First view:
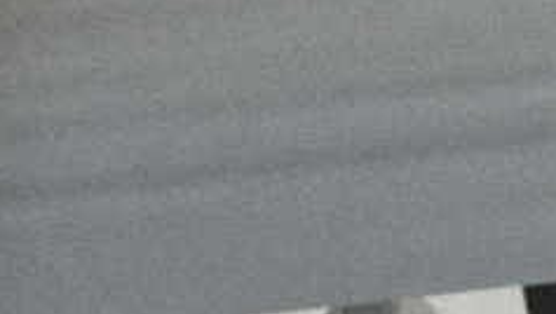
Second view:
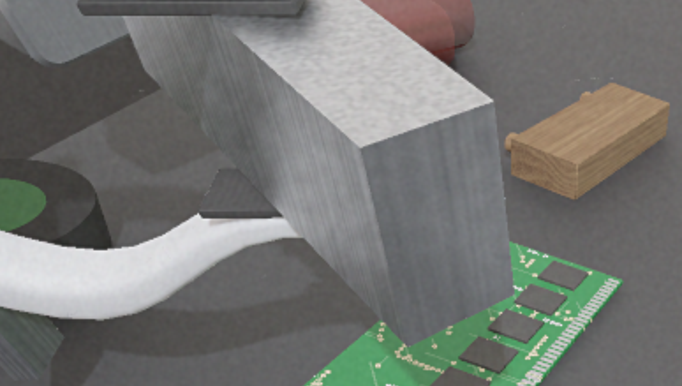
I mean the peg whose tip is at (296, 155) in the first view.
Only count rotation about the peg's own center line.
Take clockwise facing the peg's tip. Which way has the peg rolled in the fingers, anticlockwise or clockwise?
Clockwise
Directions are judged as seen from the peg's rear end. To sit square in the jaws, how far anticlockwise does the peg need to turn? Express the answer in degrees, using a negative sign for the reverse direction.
-6
